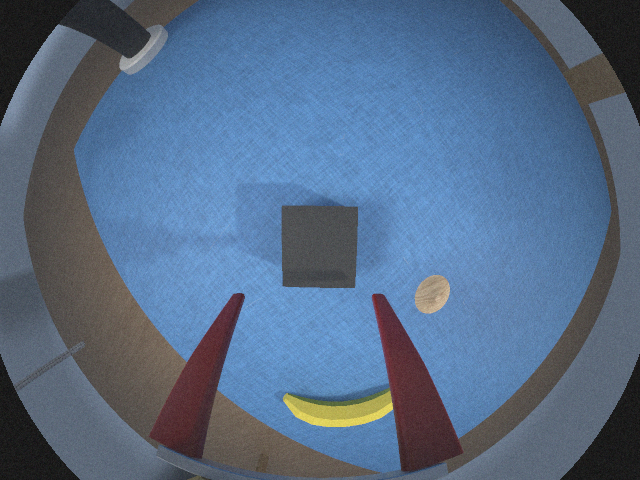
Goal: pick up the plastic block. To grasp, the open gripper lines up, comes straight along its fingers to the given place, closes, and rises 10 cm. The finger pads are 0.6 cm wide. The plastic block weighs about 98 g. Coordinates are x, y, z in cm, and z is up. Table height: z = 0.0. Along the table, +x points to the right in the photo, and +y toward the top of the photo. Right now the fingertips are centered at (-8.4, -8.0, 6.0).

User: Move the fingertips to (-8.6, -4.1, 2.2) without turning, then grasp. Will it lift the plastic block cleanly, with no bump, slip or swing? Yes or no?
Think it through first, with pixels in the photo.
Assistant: Open fingertips: (257, 228) and (360, 227)
Their height above the table: 2.2 cm
Way in: clear.
The fingers overlap it by 2.4 cm from their tips.
Width at the pads: 4.9 cm
Once gripped, the pads press on it head-on.
Weight: about 98 g
Center of mass: (319, 243)
The pads can hold that.
Answer: Yes

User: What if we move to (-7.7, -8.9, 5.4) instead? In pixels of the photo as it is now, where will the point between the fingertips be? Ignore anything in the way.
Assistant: (319, 307)

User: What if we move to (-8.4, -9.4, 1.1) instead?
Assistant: (311, 291)
